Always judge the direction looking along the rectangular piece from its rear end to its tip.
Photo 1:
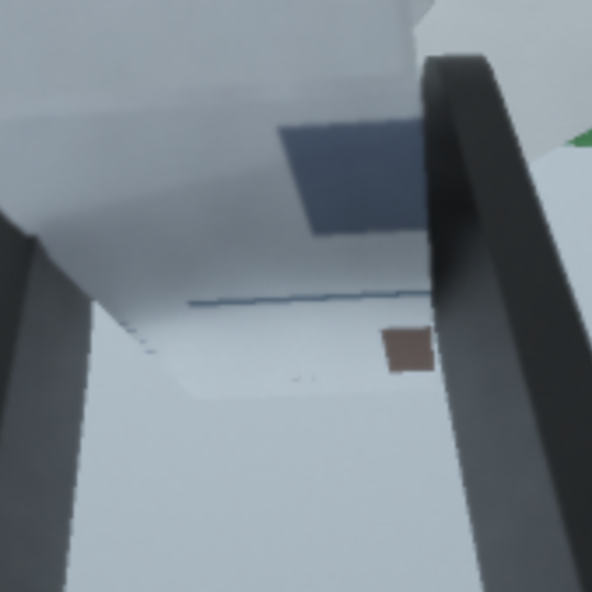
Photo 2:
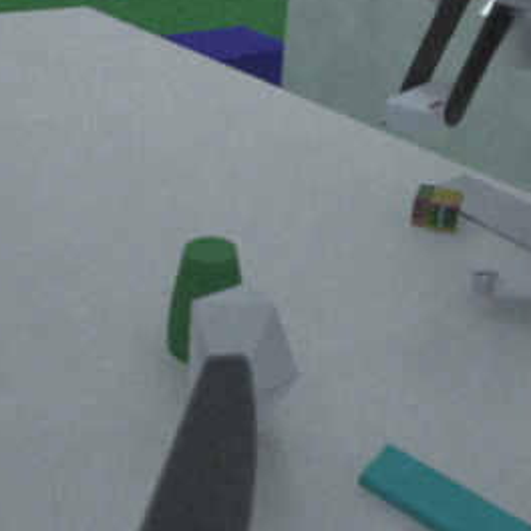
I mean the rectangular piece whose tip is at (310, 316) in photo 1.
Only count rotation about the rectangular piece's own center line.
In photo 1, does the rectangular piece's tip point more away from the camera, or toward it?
away
